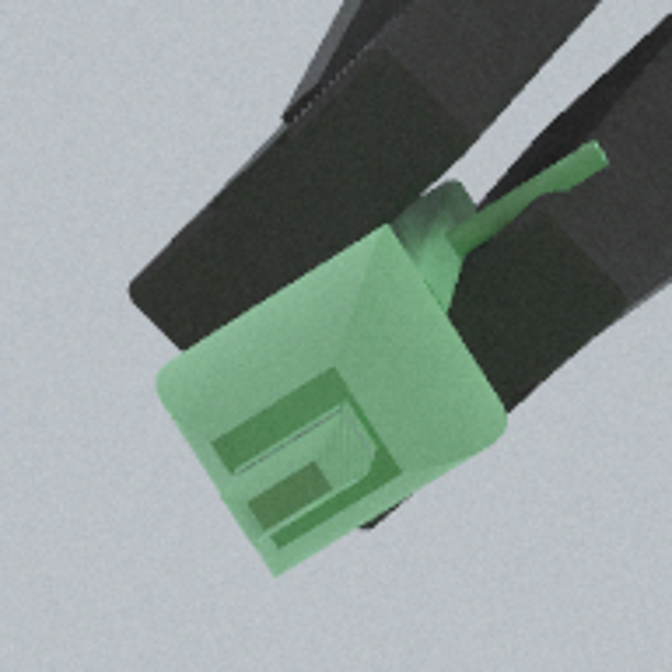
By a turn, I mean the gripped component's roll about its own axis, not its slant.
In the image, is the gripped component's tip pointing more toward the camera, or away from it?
Toward

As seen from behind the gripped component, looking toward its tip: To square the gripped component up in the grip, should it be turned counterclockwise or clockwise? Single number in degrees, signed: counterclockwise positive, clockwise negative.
-12

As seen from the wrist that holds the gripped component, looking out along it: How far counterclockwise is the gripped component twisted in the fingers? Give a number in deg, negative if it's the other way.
12
